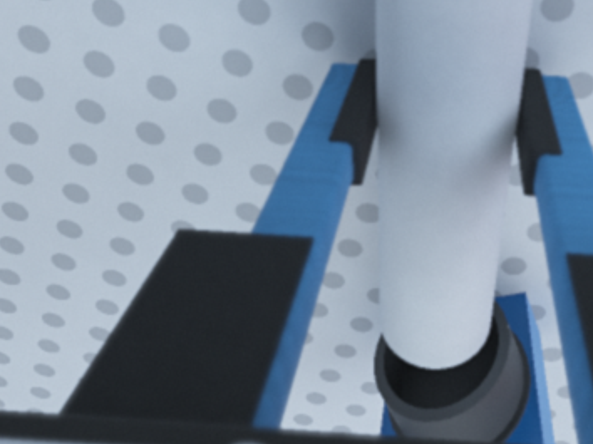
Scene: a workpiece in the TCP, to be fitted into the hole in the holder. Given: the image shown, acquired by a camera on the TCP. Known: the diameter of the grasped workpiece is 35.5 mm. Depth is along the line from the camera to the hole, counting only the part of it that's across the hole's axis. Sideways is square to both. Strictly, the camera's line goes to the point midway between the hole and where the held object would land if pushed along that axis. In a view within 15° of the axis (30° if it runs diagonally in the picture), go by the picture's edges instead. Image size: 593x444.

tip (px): (435, 314)
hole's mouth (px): (440, 344)
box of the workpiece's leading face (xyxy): [379, 269, 489, 368]
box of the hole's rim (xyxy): [383, 292, 498, 409]
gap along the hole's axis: 7.0 mm
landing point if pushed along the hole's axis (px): (441, 327)
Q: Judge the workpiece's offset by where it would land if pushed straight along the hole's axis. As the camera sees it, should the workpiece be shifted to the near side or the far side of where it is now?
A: the near side
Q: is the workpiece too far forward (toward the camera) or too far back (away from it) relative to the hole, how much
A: too far back, 5.2 mm
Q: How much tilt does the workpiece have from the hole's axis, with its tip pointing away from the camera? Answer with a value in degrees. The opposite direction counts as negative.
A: 8
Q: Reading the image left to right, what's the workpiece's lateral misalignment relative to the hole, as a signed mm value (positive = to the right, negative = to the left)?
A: +2.6 mm
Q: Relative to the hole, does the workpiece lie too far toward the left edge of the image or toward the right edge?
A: It lies too far toward the right edge.
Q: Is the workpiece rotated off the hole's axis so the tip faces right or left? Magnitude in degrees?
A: left, 18°
